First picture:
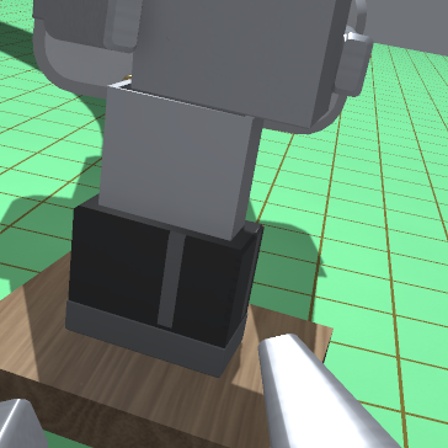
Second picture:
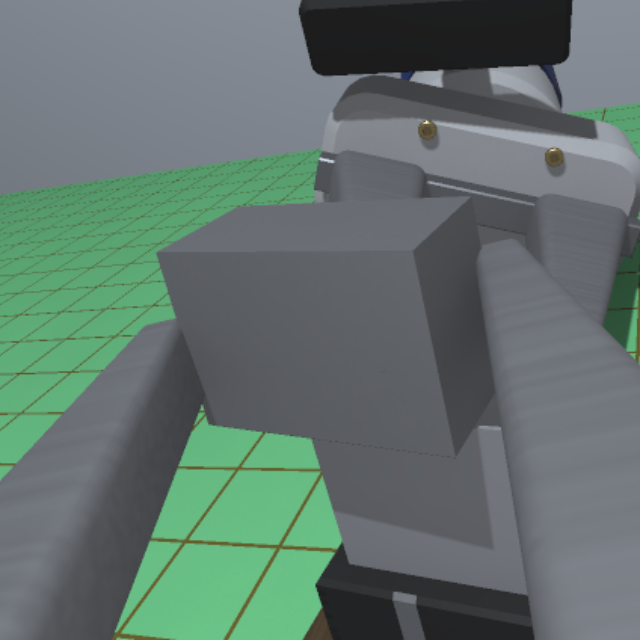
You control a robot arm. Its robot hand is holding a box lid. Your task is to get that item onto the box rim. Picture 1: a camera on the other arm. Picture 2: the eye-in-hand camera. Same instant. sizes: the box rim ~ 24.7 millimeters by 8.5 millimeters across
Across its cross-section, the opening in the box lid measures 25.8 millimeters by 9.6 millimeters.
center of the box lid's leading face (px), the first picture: (231, 101)
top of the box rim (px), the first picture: (187, 98)
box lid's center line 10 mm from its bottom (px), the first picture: (240, 37)
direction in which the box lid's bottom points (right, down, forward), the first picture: [-0.13, 0.87, 0.48]
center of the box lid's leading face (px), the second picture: (354, 403)
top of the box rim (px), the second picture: (420, 398)
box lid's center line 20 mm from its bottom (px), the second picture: (313, 232)
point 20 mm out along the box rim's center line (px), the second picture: (377, 227)
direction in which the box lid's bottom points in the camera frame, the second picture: [0.19, 0.94, 0.27]
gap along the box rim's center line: 1 mm
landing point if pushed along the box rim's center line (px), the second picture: (356, 407)
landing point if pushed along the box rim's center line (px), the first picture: (230, 104)
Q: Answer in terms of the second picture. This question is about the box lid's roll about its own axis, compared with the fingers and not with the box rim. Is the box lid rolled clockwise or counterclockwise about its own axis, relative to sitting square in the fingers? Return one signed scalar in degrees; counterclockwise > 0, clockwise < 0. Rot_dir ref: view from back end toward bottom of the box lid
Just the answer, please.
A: -24.1
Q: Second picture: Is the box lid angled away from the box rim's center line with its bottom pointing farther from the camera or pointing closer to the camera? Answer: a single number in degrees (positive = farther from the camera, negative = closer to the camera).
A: -1.0
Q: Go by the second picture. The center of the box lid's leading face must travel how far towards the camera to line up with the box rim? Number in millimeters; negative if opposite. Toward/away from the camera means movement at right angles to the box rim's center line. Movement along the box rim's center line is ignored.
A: 2
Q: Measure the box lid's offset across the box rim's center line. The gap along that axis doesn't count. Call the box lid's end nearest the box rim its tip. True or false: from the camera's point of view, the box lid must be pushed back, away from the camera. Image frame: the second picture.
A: False
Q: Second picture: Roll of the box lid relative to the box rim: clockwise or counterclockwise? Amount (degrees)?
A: clockwise, 2.0°
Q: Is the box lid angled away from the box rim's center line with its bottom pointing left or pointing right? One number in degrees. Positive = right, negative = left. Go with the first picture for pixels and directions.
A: 1.3
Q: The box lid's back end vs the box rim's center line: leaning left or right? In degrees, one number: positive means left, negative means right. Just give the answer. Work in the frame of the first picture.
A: 1.3
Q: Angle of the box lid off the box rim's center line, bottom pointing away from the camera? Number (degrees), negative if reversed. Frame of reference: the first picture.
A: 1.5
